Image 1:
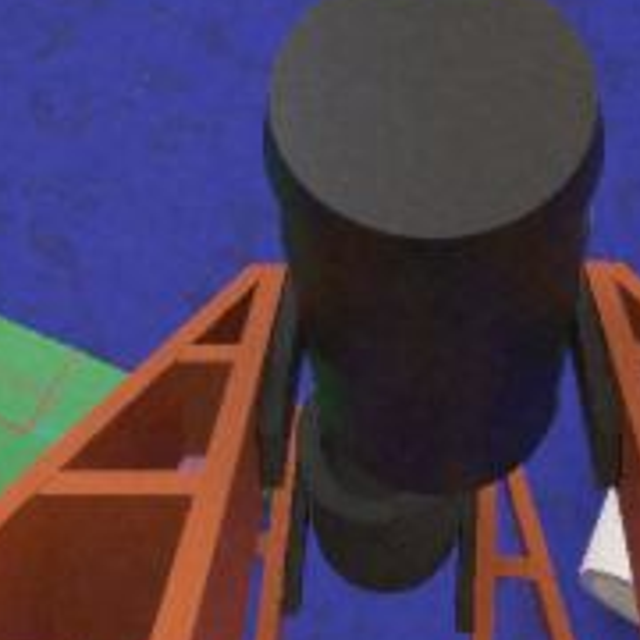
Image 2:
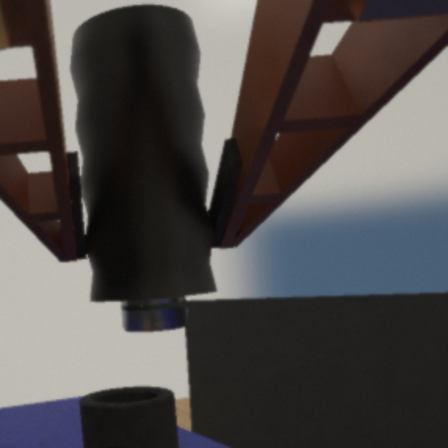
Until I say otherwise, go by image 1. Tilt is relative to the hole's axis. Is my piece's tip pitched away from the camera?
Yes.
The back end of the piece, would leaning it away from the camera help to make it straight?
Yes
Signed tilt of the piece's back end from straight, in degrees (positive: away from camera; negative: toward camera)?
-2.0°
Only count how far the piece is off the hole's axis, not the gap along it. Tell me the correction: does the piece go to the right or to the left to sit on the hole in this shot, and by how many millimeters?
To the left, 6 millimeters
